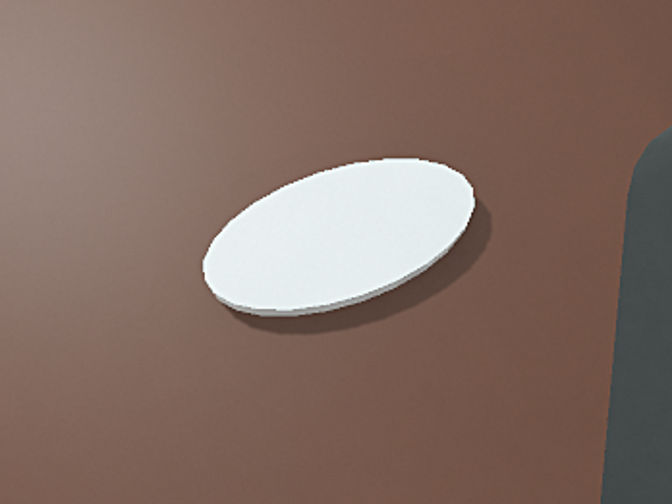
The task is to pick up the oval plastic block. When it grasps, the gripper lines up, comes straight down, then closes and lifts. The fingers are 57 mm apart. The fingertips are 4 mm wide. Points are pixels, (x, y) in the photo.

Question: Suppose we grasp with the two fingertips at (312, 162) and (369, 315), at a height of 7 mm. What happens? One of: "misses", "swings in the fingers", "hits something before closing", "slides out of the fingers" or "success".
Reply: success
